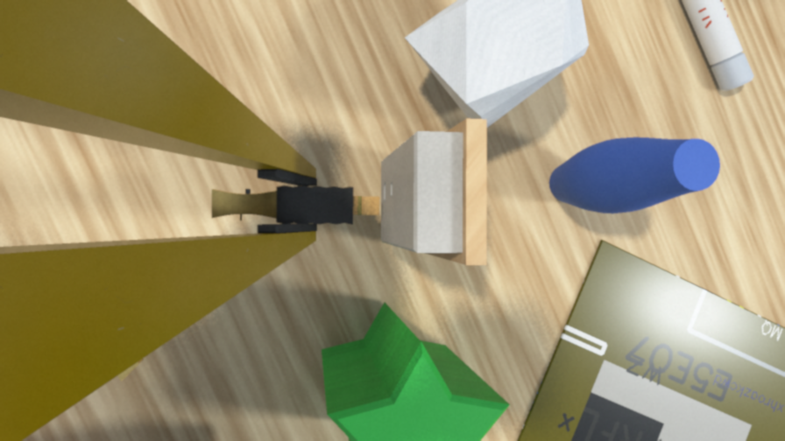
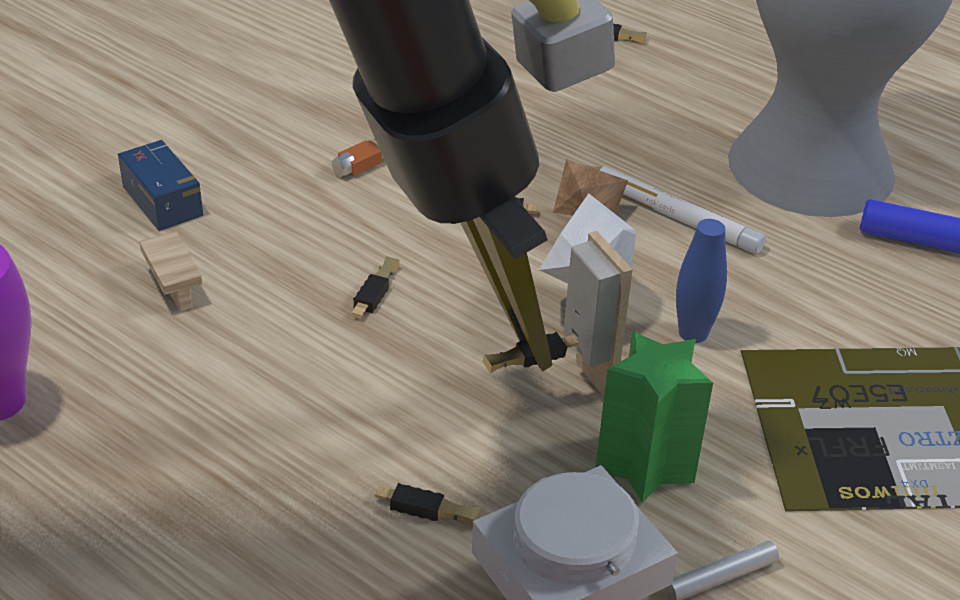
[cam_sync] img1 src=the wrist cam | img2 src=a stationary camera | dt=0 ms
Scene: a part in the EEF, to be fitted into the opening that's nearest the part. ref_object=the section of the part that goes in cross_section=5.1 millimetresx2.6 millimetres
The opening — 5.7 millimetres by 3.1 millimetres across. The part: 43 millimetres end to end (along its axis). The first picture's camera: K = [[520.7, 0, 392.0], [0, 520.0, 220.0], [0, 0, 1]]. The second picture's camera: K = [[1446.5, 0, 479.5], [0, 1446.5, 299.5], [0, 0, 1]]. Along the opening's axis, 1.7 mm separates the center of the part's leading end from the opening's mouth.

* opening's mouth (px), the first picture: [384, 192]
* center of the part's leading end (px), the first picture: [378, 205]
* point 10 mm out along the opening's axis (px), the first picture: [348, 191]
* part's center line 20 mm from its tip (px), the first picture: [305, 204]
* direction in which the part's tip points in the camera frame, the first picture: [0.97, 0.01, 0.23]
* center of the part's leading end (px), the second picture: [575, 340]
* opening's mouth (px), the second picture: [574, 334]
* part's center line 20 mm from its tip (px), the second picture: [535, 351]
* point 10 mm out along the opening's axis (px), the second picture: [554, 340]
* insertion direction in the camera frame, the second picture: [0.89, -0.28, 0.36]
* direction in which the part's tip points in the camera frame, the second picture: [0.89, -0.21, 0.41]
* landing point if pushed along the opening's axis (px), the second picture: [579, 339]
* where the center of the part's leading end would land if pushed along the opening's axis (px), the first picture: [384, 205]
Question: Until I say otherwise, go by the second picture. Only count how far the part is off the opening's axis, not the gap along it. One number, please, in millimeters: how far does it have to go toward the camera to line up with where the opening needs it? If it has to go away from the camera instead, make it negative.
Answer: -2.5 mm
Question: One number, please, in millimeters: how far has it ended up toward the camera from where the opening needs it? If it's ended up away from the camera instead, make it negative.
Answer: +2.5 mm
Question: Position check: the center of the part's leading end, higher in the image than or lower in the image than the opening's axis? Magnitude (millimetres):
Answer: 2.8 mm lower
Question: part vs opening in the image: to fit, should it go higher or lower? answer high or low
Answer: high
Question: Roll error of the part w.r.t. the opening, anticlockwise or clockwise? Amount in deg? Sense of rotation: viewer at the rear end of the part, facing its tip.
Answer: 5.0 deg clockwise
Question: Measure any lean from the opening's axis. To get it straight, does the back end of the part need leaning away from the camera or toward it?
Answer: Away from the camera
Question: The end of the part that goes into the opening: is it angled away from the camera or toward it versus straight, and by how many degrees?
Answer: Away from the camera, 3.0°
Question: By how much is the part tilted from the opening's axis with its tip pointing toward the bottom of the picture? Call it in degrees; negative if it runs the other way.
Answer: +3.2
